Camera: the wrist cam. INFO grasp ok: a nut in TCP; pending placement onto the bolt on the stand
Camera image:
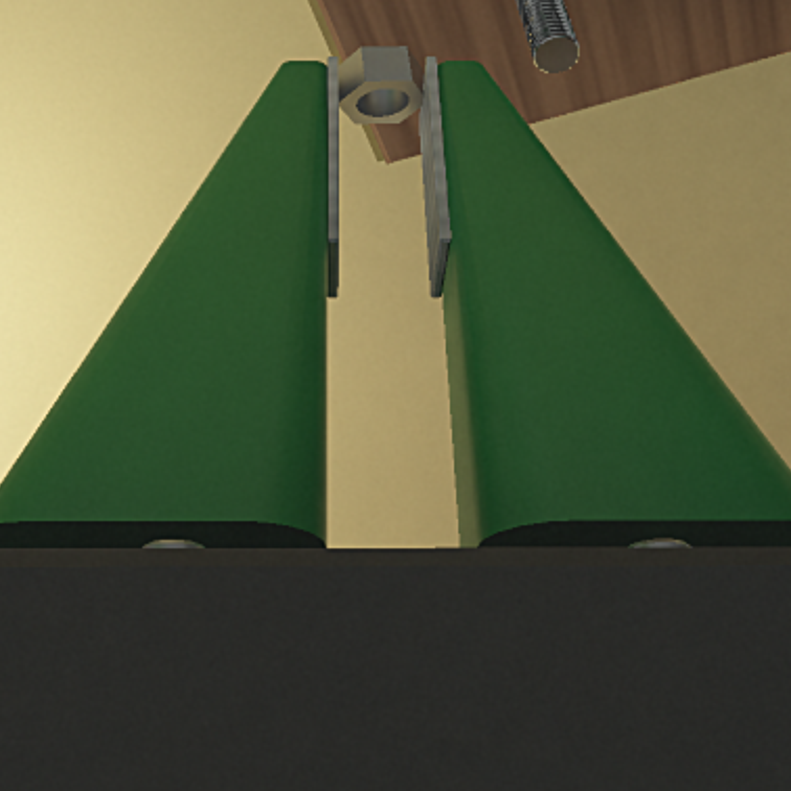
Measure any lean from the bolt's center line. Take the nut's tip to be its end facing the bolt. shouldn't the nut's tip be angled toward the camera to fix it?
no

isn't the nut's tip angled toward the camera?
yes

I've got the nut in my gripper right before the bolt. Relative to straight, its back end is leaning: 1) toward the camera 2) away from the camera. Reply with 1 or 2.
2

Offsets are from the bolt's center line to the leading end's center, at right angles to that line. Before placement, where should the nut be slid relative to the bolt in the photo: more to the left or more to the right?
It should be slid more to the right.

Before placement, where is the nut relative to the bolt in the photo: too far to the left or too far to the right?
It's too far to the left.

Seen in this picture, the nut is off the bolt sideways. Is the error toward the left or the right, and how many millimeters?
Toward the left, 21.6 mm
